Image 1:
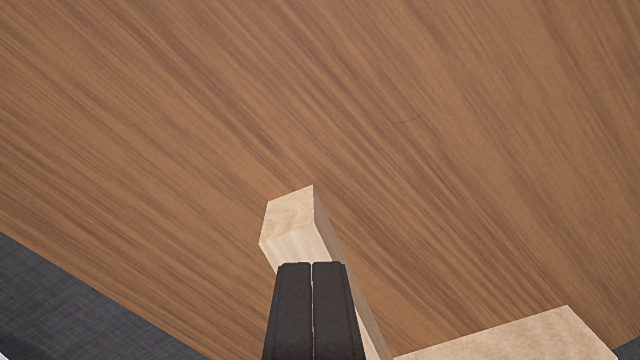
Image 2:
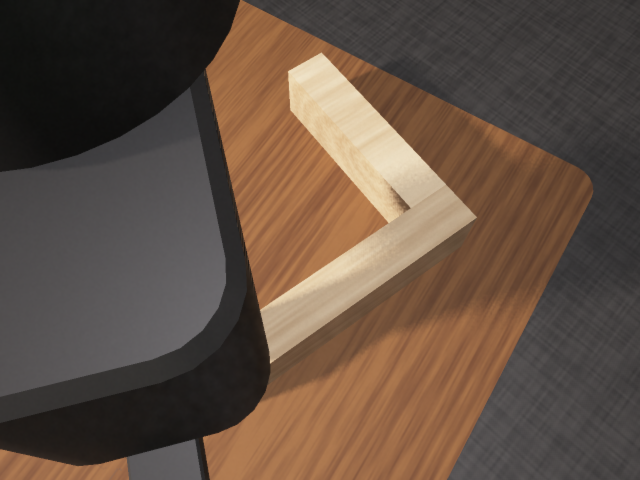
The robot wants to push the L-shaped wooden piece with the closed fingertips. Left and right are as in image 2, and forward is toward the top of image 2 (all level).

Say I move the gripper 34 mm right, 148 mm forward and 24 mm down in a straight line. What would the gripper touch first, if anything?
The L-shaped wooden piece
